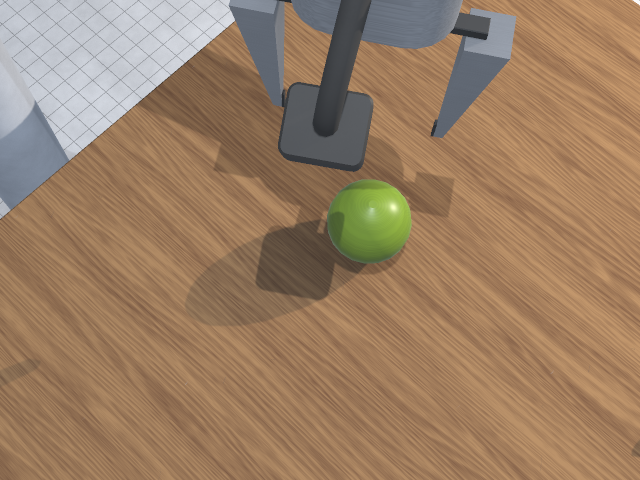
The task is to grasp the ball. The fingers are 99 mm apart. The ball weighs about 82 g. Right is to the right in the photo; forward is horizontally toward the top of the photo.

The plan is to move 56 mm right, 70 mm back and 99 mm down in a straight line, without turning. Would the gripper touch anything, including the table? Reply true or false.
true
